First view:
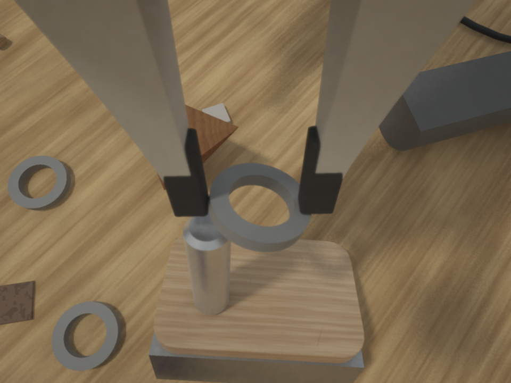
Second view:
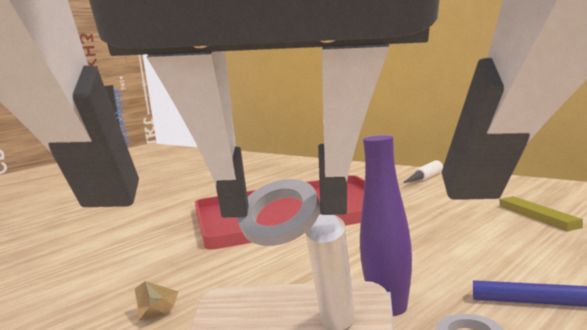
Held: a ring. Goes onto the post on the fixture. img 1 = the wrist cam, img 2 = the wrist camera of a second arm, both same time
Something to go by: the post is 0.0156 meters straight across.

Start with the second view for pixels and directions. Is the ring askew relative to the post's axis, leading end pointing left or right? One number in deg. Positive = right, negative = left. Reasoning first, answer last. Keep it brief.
Leading end at (280, 215)
10 mm back along its center line: (272, 196)
If it were straight, that would be at (276, 195)
The difference has a component of 4.1 px left
At about 2.74 px/mm, that's 4.1 / 2.74 = 1.5 mm
Its back end leans asin(1.5 / 10) = 9° that way, so its leading end points right
So: 9
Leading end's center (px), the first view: (258, 209)
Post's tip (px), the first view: (207, 226)
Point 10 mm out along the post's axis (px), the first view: (206, 206)
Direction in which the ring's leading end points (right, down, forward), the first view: [-0.22, 0.66, 0.71]
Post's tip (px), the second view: (324, 224)
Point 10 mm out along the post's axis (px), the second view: (321, 204)
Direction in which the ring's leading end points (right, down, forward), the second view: [0.29, 0.77, 0.58]
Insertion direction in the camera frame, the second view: [0.14, 0.80, 0.58]
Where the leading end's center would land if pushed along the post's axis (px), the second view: (283, 230)
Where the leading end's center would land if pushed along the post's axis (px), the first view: (256, 223)
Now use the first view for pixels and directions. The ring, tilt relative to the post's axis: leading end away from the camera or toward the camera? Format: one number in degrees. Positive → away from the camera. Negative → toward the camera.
-1
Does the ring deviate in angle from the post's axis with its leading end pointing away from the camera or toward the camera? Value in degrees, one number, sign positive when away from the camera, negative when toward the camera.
-1
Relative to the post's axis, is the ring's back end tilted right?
Yes
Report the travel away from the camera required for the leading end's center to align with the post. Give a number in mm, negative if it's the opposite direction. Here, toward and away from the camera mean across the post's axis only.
-1.6
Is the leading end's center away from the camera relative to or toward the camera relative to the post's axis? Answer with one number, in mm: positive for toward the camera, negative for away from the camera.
-1.6
